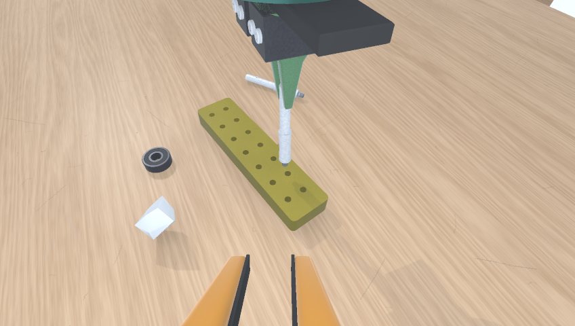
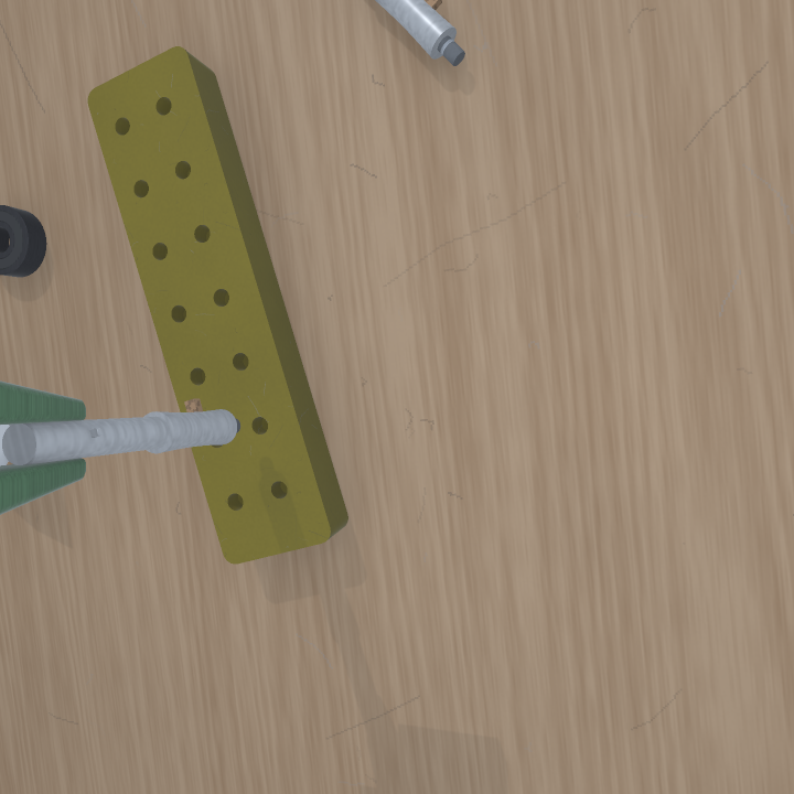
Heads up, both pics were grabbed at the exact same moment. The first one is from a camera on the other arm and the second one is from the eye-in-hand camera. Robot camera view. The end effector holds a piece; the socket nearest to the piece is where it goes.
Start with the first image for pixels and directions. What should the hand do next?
Swing the piece's rear end 4° closer to the camera, pivoting on its leading end. Shift the piece 2.1 mm right. Then guide it straight in.
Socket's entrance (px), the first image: (287, 173)
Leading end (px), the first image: (284, 164)
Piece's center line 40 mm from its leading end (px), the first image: (285, 112)
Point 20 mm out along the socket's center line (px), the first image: (289, 152)
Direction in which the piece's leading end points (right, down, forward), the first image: [-0.01, 0.69, 0.72]
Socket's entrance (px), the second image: (259, 425)
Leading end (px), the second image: (233, 425)
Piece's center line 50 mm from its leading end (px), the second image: (54, 441)
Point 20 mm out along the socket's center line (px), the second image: (213, 437)
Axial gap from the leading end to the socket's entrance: 8.7 mm
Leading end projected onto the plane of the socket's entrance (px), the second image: (252, 421)
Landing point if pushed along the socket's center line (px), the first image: (284, 173)
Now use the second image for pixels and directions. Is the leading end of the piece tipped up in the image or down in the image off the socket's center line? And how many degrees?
Down, 4°
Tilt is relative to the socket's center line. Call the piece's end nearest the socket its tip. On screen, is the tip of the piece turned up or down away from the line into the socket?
down
